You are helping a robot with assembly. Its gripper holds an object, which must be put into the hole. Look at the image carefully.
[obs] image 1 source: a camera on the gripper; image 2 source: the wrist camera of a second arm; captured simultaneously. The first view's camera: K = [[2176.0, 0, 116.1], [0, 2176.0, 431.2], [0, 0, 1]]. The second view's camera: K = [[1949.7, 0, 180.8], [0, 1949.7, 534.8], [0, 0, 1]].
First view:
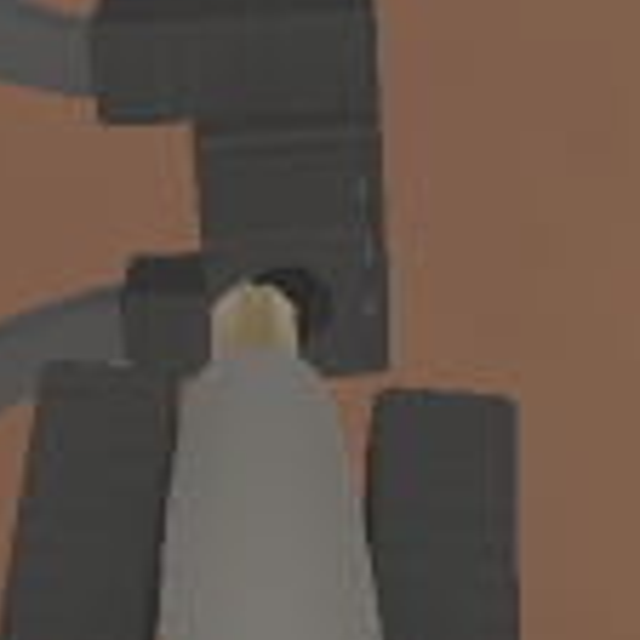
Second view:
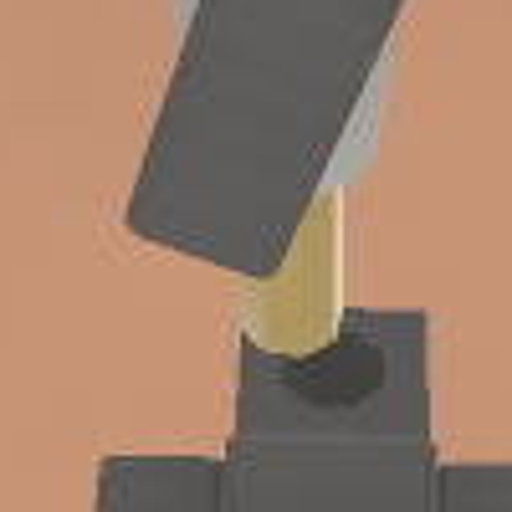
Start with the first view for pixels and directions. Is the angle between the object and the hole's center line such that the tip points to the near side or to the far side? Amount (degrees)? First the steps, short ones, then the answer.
Tip at (253, 317)
30 mm back along its center line: (265, 560)
If it were straight, that would be at (239, 569)
The difference has a component of 9.8 px to the near side
At about 13.72 px/mm, that's 9.8 / 13.72 = 0.7 mm
Its rear end leans asin(0.7 / 30) = 1° that way, so its tip points to the far side
Final answer: 1° to the far side
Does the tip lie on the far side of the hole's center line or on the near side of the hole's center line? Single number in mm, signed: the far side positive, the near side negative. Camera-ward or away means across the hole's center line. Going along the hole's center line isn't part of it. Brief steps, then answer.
The first view: tip at (253, 317), hole at (289, 305)
The second view: tip at (292, 324), hole at (333, 368)
Let g be the gap along the axis, d the offset away from the first view's camera, and s the offset to the right in the first view
s ≈ -2.5 mm
In the first view it looks 0.9 mm out along the axis: 0.49 g + 0.87 d + 0.01 s = 0.9
In the second view it looks 2.5 mm out along the axis: 0.71 g - 0.07 d + 0.7 s = 2.5
Solving: g = 5.8 mm, d = -2.2 mm
Final answer: -2.2
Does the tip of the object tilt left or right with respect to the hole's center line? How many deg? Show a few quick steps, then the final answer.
Tip at (253, 317)
30 mm back along its center line: (265, 560)
If it were straight, that would be at (239, 569)
The difference has a component of 25.3 px right
At about 17.01 px/mm, that's 25.3 / 17.01 = 1.5 mm
Its rear end leans asin(1.5 / 30) = 3° that way, so its tip points left
Final answer: 3° left
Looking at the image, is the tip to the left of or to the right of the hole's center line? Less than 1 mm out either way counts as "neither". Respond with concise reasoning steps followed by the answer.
Tip at (253, 317), hole at (289, 305)
Gap along the axis ≈ 5.8 mm
Pushed straight in, it lands at (256, 277)
Its miss has a component of 34.4 px left
Scale that way ≈ 13.73 px/mm
Offset = 34.4 / 13.73 = 2.5 mm
Final answer: Left
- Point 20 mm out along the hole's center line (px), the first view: (285, 455)
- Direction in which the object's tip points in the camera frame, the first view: [0.03, -0.52, 0.85]
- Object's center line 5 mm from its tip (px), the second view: (290, 256)
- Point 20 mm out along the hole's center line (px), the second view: (339, 101)
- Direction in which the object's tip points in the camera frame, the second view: [0.06, 0.69, 0.73]
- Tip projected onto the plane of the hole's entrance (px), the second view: (291, 394)
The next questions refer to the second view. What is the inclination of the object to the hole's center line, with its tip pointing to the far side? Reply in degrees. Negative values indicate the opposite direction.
-3
